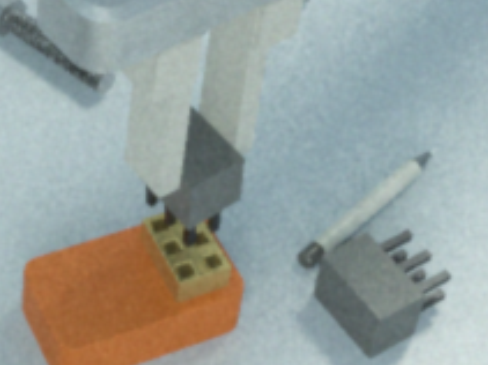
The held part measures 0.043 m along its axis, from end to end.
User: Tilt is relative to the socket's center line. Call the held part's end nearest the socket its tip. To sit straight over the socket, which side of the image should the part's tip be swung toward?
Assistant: Left
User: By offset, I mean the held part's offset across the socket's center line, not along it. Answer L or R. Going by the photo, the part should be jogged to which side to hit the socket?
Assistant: R
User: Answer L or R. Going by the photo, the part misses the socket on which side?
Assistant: L
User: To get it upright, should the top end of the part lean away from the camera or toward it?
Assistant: away
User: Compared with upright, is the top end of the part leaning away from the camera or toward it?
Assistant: toward
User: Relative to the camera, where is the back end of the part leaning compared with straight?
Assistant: Toward the camera
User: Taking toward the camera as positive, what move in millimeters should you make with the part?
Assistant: 3.8 mm
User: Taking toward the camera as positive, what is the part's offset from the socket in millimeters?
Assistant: -3.8 mm
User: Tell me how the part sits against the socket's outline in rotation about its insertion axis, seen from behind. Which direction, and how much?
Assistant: Counterclockwise, 11.8 degrees
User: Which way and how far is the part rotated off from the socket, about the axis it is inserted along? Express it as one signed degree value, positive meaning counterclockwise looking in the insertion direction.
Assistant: +11.8°
